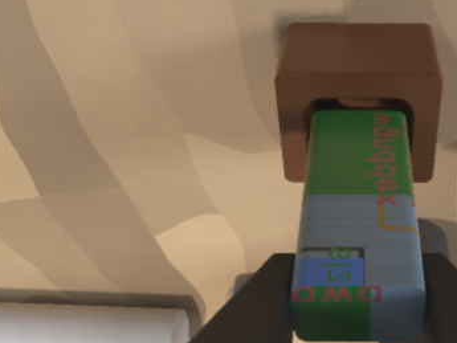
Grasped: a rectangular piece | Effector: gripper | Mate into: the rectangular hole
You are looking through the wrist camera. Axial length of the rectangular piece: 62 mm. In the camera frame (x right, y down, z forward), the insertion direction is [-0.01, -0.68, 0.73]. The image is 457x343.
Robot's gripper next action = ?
It's lined up and straight, so push it straight in.
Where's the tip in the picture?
(358, 137)
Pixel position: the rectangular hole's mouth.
(358, 132)
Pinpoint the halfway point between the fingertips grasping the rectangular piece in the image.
(358, 261)
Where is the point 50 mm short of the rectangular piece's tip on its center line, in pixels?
(358, 270)
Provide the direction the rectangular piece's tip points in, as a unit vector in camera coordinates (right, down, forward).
[-0.01, -0.68, 0.74]
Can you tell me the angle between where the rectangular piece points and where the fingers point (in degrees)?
0 degrees
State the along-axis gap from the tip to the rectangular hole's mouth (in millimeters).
3.0 mm
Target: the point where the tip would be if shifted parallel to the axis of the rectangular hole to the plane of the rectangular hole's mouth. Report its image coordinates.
(358, 131)
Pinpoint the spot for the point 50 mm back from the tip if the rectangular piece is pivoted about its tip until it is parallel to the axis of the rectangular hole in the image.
(358, 271)
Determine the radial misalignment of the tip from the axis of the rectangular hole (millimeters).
0.3 mm
